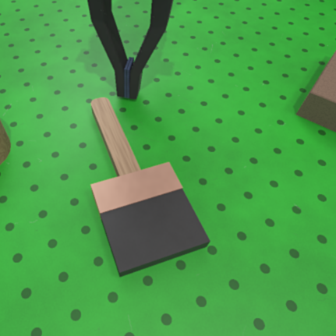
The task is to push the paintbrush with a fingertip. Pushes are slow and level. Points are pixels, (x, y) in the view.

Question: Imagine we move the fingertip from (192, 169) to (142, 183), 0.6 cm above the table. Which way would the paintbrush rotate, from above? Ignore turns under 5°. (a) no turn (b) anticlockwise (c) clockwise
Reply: a
